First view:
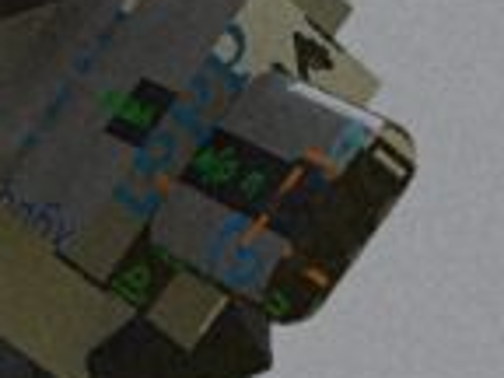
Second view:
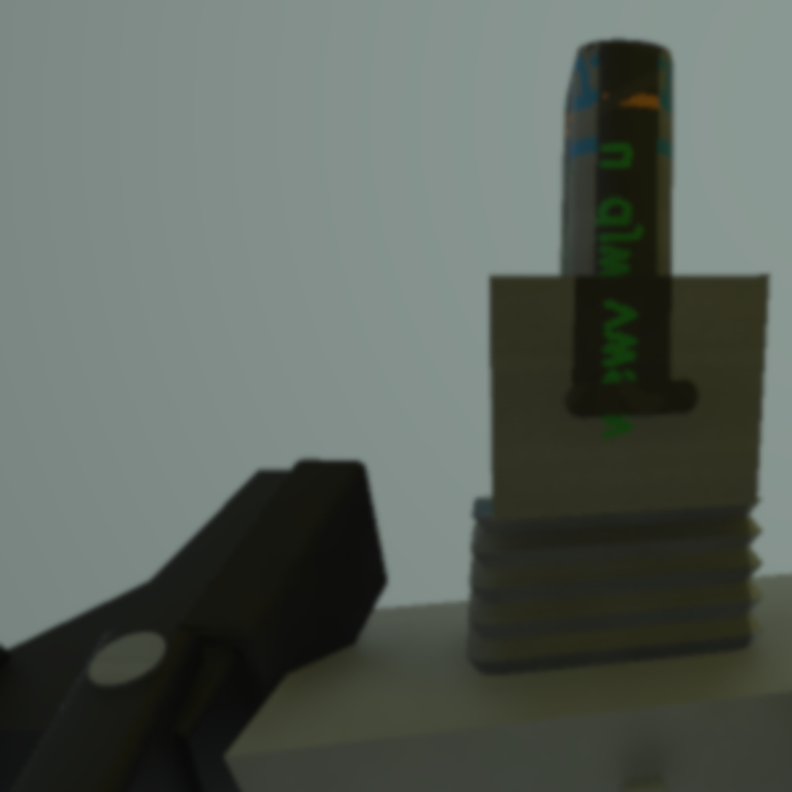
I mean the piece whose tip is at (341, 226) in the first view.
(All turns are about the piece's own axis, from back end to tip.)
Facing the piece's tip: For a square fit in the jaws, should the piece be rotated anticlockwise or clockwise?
clockwise
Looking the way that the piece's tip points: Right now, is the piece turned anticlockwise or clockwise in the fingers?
clockwise
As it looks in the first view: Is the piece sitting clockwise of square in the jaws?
no
